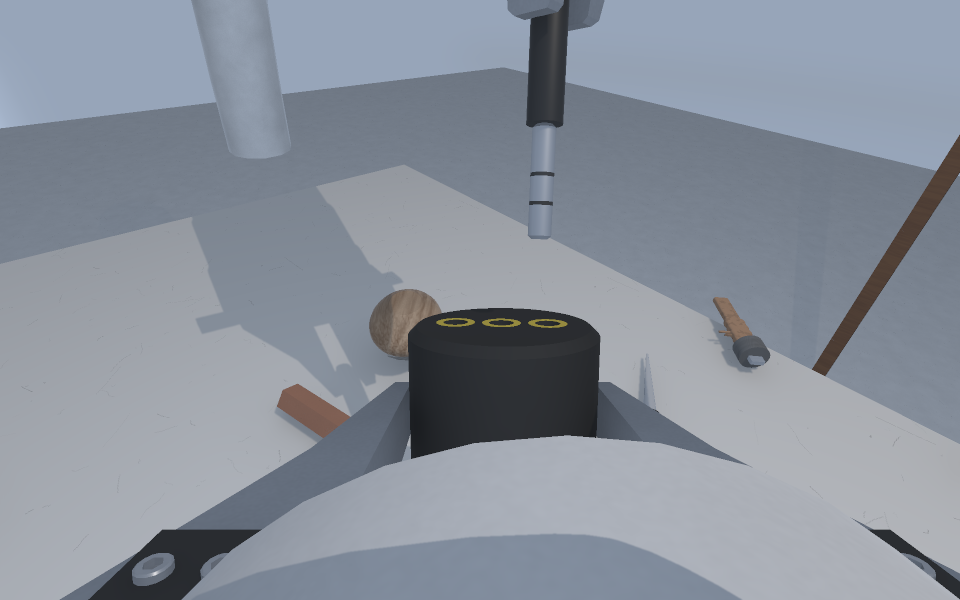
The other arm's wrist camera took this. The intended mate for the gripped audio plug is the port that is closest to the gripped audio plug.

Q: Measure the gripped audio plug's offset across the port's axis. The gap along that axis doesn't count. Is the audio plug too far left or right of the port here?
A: left

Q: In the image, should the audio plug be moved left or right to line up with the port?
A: Right

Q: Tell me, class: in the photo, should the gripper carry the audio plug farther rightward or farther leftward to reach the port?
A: It should carry it farther rightward.

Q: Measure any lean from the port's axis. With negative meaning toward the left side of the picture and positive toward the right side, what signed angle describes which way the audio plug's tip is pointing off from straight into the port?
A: -2°

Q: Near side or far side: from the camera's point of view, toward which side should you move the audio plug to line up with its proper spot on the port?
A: Far side
